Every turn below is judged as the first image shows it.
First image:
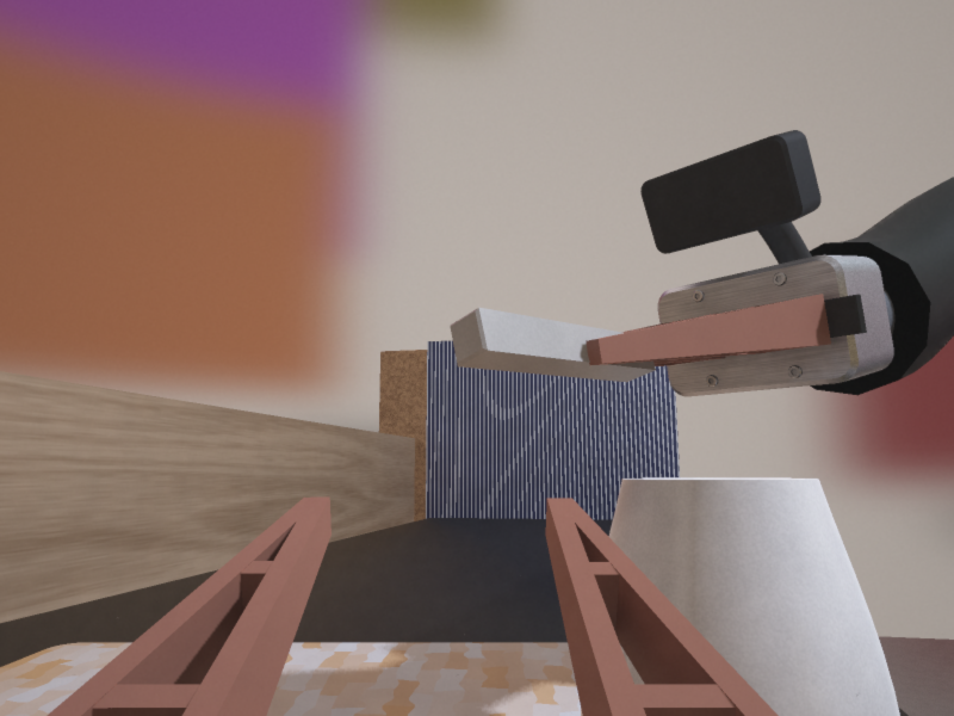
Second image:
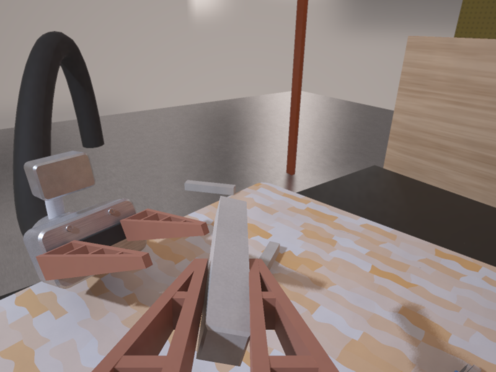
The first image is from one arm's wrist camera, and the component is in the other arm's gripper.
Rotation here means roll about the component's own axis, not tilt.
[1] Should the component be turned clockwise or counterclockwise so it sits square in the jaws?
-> clockwise
